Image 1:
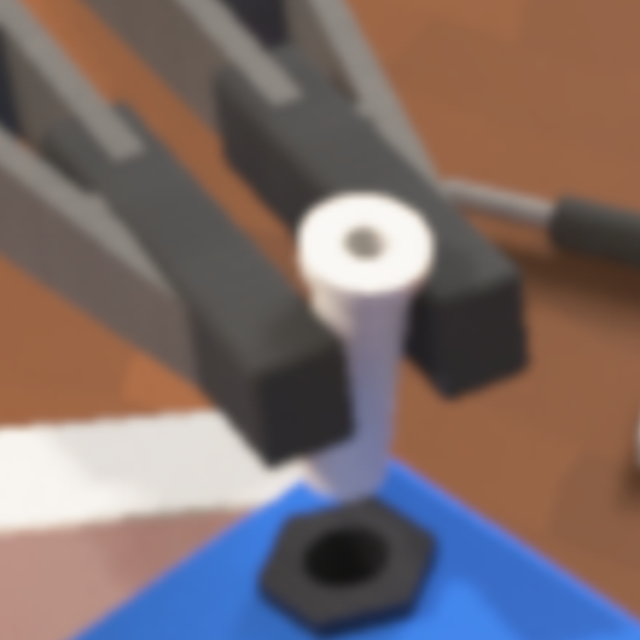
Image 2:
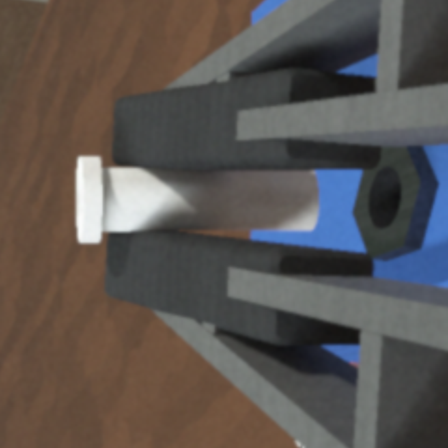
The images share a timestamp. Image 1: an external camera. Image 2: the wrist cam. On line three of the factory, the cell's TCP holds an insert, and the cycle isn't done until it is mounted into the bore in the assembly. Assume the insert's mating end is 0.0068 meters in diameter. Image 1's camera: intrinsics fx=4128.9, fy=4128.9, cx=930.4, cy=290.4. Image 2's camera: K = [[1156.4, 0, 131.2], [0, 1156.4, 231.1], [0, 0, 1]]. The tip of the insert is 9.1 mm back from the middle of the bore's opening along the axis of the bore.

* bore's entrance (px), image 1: (346, 557)
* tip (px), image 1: (343, 465)
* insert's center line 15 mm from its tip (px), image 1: (356, 336)
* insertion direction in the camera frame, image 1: [0.03, 0.75, 0.66]
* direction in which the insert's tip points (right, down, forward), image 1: [-0.17, 0.67, 0.72]
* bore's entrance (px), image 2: (384, 197)
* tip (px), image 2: (310, 199)
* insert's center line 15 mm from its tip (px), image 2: (174, 199)
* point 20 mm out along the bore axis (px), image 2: (218, 176)
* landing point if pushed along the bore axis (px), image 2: (384, 208)
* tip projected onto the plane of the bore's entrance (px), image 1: (358, 549)

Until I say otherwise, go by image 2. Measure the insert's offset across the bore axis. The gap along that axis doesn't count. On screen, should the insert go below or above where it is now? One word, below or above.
above

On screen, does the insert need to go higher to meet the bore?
Yes

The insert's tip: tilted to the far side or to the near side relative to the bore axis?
near side

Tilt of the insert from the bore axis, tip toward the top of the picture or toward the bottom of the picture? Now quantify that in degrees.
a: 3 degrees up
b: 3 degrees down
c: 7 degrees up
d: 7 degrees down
c

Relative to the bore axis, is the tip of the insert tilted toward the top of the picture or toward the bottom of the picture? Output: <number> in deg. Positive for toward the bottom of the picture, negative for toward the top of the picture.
-7

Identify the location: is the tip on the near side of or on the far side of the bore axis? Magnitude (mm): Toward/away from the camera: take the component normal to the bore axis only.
0.3 mm to the near side

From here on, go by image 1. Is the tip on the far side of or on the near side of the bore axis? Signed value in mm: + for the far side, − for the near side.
0.6
